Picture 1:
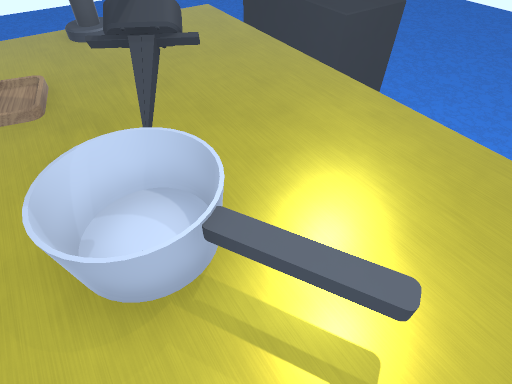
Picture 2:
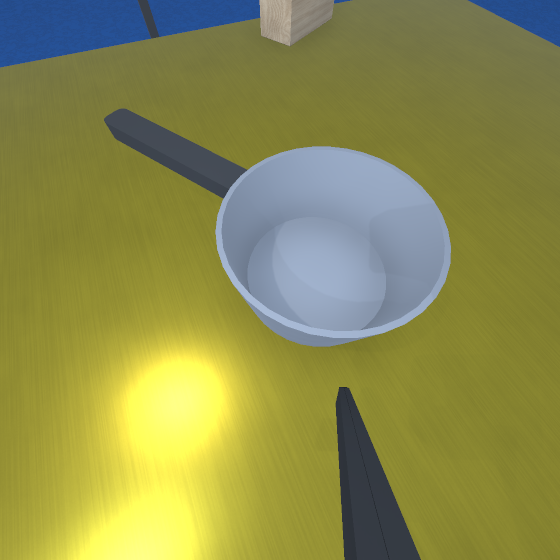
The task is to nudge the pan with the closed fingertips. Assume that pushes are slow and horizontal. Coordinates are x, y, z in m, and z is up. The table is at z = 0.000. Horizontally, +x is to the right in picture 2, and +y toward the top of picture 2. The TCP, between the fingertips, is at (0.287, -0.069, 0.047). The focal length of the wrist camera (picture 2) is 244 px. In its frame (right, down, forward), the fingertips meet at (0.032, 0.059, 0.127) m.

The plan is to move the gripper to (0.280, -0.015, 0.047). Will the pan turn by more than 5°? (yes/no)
no

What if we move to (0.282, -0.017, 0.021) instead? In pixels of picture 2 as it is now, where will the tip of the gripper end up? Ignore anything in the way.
(318, 312)

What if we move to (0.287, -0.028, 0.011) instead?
(323, 332)

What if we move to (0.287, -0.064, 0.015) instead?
(328, 384)

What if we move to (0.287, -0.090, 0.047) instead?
(346, 441)
